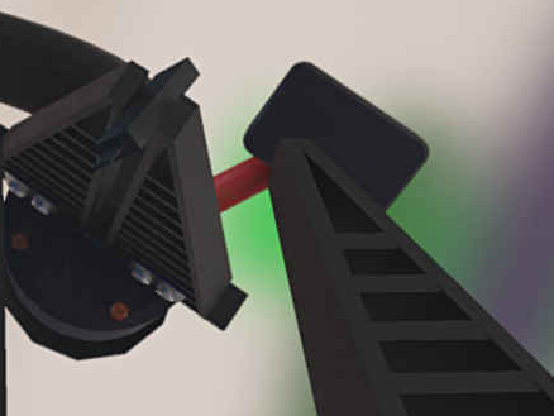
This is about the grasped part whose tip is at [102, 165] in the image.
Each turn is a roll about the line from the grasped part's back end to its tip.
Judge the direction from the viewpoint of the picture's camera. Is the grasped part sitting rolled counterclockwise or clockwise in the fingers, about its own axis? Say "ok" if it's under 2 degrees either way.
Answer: clockwise

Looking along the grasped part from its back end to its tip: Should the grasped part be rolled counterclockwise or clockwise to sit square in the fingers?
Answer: clockwise

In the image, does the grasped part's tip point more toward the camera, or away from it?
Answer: toward

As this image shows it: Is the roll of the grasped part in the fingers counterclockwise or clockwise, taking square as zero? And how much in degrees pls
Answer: 25 degrees clockwise

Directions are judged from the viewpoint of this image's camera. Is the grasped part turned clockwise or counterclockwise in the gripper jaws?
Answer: clockwise
